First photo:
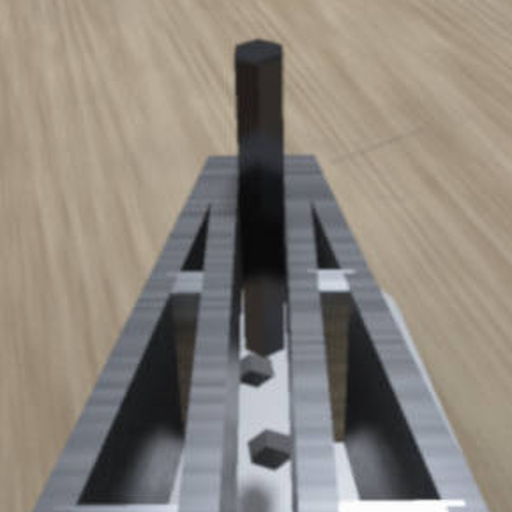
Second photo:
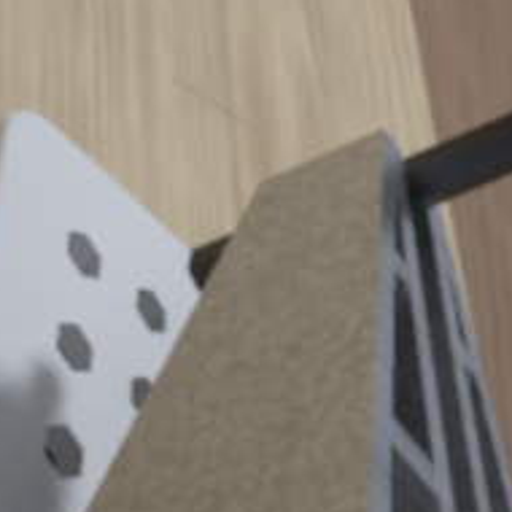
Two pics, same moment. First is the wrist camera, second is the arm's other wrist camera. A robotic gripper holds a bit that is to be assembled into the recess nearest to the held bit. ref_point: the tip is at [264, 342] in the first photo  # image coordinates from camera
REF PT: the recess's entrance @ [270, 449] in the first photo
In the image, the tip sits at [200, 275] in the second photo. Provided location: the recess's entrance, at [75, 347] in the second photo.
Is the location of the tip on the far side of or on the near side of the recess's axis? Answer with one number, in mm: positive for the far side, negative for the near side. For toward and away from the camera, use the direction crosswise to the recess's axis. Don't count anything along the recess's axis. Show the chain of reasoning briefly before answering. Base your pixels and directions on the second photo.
The second photo: tip at [200, 275], recess at [75, 347]
The first photo: tip at [264, 342], recess at [270, 449]
Let g be the gap along the axis, d the offset away from the second photo's camera, and s the offset downward in the second photo
s ≈ -1.8 mm
In the second photo it looks 13.7 mm out along the axis: 0.84 g + 0.54 d = 13.7
In the first photo it looks -0.4 mm across the axis (right is positive): 0.57 d + 0.82 s = -0.4
Solving: g = 15.1 mm, d = 1.9 mm
Final answer: 1.9
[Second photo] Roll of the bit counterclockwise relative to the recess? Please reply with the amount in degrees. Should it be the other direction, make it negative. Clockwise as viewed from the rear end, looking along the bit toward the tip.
-10
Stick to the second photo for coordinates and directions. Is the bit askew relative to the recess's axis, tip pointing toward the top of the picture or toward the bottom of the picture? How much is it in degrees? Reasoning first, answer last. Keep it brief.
Tip at [200, 275]
30 mm back along its center line: [465, 162]
If it were straight, that would be at [465, 162]
The difference has a component of 0.0 px toward the top of the picture
At about 10.52 px/mm, that's 0.0 / 10.52 = 0.0 mm
Its rear end leans asin(0.0 / 30) = 0° that way
Final answer: 0°
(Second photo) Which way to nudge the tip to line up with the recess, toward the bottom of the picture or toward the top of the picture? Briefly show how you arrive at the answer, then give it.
Tip at [200, 275], recess at [75, 347]
Gap along the axis ≈ 15.1 mm
Pushed straight in, it lands at [77, 327]
Its miss has a component of 17.3 px toward the top of the picture
Scale that way ≈ 9.77 px/mm
Offset = 17.3 / 9.77 = 1.8 mm
Final answer: Down
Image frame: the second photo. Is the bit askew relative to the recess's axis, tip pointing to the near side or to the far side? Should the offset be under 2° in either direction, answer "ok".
ok
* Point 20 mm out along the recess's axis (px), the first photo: [268, 326]
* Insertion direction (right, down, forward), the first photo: [0.02, 0.89, 0.46]
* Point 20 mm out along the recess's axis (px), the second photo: [241, 277]
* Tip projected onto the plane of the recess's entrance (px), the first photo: [266, 431]
